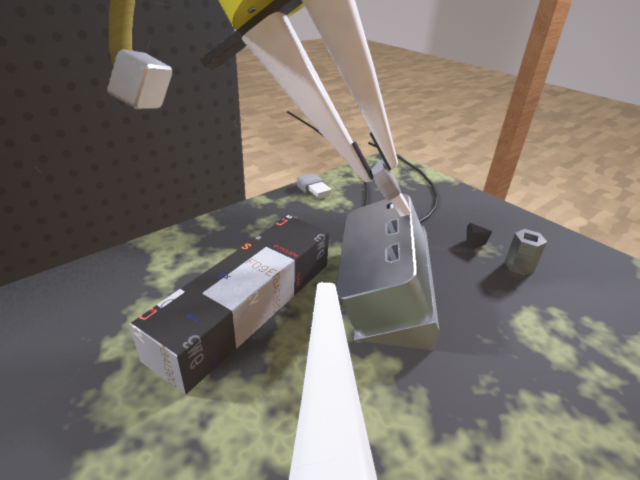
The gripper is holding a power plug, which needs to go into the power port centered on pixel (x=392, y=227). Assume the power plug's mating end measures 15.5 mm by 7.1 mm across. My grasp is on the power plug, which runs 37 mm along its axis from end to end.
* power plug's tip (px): (404, 210)
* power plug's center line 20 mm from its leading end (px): (389, 187)
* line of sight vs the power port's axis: 59°
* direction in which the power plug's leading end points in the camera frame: [0.55, 0.72, 0.42]
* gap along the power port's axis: 4 mm
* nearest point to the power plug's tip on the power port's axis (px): (389, 222)
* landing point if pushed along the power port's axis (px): (406, 215)

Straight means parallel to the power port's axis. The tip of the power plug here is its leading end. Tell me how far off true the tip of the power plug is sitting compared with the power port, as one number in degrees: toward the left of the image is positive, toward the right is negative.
-9°

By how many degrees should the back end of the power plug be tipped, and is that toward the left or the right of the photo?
9°, toward the right.

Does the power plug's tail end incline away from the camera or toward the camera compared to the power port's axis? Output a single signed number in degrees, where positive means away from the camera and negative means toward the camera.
1

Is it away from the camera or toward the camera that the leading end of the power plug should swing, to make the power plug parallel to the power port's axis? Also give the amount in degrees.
away, 1°

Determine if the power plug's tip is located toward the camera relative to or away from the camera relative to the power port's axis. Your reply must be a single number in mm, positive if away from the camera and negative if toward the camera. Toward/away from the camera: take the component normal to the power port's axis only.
7

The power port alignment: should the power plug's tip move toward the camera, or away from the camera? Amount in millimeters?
toward, 7 mm
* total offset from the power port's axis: 14 mm
